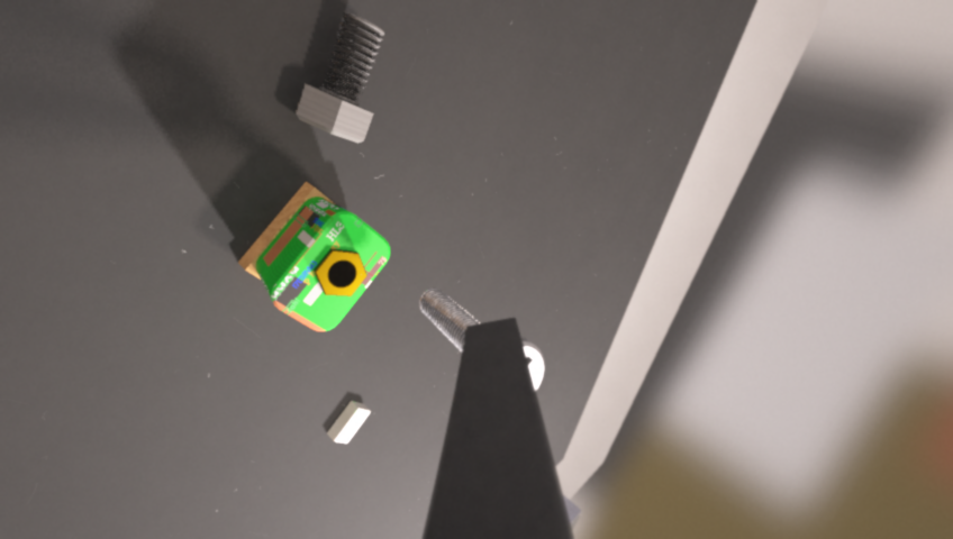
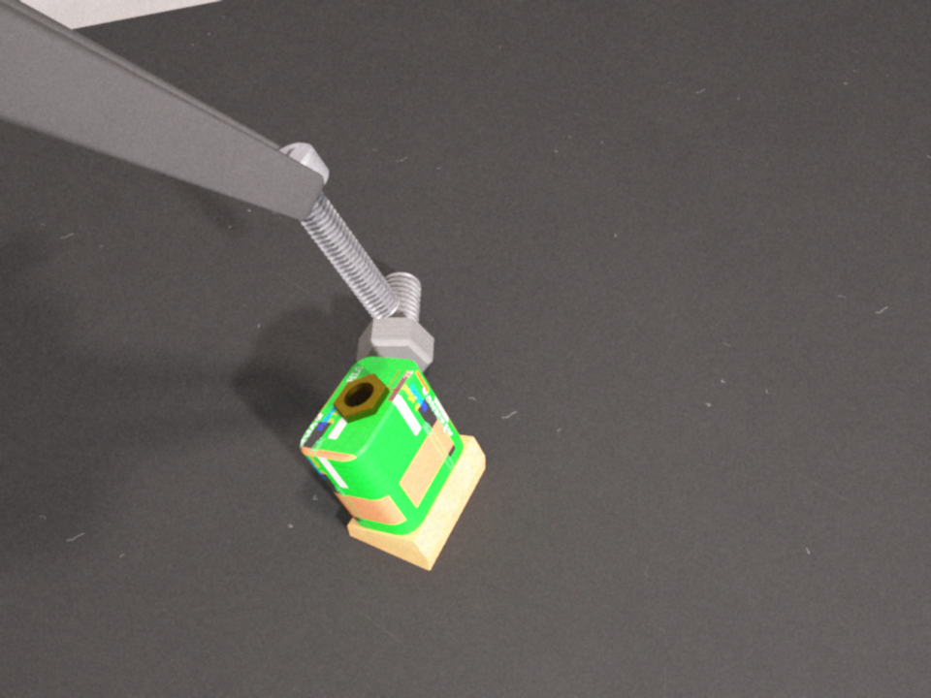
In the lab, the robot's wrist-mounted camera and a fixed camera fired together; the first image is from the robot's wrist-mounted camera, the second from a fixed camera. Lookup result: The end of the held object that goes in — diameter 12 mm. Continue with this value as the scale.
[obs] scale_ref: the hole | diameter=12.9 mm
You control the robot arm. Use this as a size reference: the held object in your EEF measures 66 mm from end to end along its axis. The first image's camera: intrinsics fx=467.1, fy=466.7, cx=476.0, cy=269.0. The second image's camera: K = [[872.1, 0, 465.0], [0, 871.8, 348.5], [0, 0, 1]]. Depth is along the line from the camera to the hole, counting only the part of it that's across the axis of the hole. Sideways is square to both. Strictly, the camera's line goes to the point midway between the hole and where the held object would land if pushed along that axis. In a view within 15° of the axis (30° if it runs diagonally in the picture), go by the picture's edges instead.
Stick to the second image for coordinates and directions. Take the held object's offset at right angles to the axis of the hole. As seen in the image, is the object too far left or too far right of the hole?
Too far right

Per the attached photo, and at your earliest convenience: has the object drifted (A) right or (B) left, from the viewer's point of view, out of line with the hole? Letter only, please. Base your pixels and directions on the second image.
A

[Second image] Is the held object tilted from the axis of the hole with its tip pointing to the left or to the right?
right
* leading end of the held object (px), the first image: [431, 301]
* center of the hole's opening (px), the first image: [342, 274]
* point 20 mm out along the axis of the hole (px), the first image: [356, 287]
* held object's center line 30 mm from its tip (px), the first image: [463, 329]
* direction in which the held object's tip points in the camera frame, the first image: [-0.46, -0.29, 0.84]
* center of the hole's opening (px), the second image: [358, 394]
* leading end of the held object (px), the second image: [386, 308]
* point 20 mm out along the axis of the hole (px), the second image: [334, 358]
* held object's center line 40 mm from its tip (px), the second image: [324, 225]
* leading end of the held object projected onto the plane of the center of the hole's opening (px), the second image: [424, 372]
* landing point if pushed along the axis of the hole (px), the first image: [400, 278]
